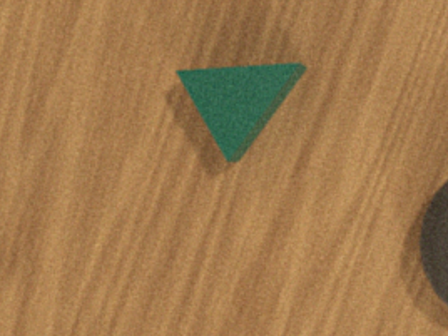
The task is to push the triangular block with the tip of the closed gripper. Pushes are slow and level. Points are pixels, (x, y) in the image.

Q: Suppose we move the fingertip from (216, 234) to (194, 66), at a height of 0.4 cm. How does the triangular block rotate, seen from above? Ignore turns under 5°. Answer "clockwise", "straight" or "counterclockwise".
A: clockwise
